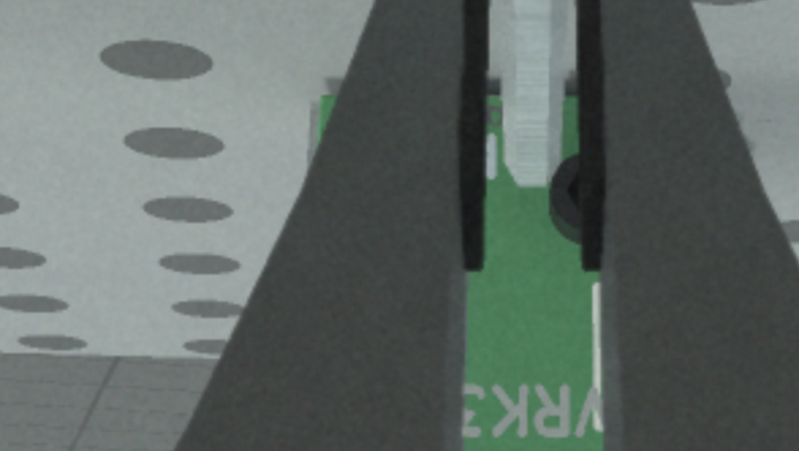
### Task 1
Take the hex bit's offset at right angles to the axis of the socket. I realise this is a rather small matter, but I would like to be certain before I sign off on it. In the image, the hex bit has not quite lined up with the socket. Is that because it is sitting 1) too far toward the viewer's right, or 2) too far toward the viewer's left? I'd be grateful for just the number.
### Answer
2
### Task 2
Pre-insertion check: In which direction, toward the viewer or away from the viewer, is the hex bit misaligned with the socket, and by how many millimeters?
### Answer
Toward the viewer, 10.7 mm
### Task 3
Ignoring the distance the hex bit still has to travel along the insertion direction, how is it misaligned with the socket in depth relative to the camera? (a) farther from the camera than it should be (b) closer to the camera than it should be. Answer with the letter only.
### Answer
b
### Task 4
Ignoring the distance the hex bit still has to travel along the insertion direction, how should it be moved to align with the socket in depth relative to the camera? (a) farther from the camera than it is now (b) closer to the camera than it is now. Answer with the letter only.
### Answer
a
